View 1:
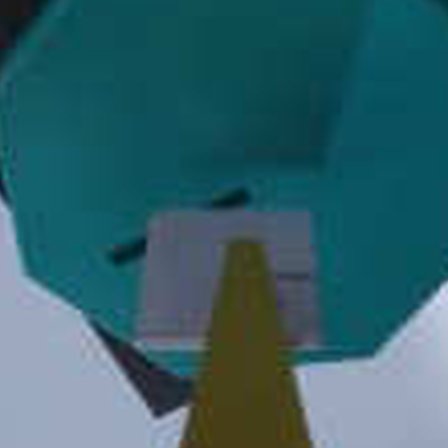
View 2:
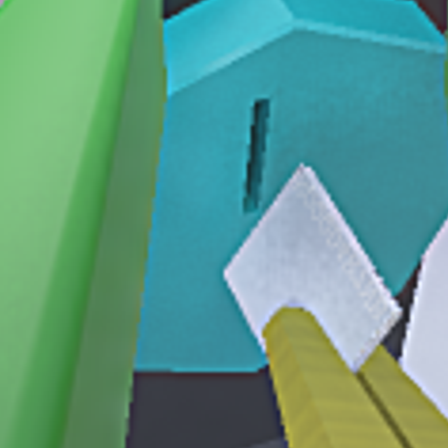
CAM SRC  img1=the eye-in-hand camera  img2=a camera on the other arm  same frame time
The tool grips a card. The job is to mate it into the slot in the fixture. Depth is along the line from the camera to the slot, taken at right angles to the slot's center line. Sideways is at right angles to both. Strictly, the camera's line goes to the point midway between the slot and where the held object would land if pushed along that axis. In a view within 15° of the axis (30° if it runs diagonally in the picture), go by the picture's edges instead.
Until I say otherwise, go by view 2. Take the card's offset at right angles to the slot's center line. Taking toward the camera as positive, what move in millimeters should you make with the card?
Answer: 8.8 mm
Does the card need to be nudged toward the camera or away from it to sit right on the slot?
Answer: Toward it
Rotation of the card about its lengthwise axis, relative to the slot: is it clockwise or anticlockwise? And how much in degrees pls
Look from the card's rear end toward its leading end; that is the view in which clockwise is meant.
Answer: Clockwise, 29 degrees
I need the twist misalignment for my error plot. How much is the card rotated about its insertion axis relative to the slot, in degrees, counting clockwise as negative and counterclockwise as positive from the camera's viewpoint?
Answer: -29°
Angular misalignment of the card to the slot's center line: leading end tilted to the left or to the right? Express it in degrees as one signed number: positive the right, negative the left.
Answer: 0
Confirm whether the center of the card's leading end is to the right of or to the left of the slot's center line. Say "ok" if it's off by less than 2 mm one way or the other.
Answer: Left
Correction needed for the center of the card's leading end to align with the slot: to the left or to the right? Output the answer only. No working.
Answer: Right
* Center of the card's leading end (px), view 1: (230, 215)
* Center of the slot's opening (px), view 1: (179, 227)
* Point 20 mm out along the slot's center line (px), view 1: (172, 302)
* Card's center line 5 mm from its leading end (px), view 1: (230, 232)
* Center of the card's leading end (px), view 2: (265, 220)
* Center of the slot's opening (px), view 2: (256, 158)
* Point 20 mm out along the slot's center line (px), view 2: (307, 244)
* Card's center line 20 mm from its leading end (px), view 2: (317, 310)
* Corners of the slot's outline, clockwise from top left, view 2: (254, 100), (270, 97), (258, 211), (242, 214)
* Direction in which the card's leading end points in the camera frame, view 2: [-0.37, -0.60, 0.71]
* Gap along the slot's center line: 4.8 mm
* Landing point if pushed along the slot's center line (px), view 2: (253, 200)
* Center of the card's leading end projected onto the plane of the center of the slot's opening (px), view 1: (231, 199)
